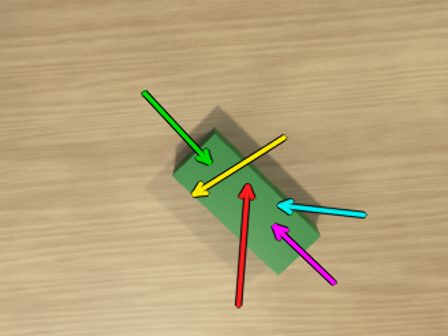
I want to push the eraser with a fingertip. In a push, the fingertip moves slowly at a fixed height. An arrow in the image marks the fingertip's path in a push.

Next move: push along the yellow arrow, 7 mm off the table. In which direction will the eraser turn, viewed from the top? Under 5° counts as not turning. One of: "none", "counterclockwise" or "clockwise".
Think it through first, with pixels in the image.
The push goes from (284, 137) to (194, 194).
In the image, it goes mostly left.
The center of mass is at (246, 201).
The push's line passes above the center of mass.
Pushing left, above the center of mass, turns it counterclockwise.
Answer: counterclockwise
